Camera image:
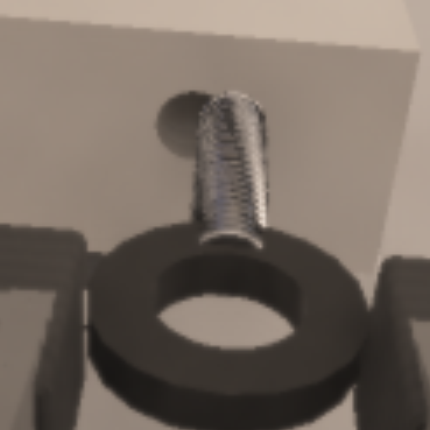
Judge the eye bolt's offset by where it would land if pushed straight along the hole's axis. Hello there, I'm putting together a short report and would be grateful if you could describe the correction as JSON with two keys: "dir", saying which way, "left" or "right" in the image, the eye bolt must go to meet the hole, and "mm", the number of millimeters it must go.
{"dir": "left", "mm": 4.5}
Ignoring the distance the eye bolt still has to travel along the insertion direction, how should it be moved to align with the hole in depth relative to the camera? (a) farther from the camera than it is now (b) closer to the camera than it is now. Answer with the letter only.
a
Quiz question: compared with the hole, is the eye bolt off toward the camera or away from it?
Toward it
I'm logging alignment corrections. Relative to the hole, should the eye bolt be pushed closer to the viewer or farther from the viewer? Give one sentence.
It should be pushed farther from the viewer.
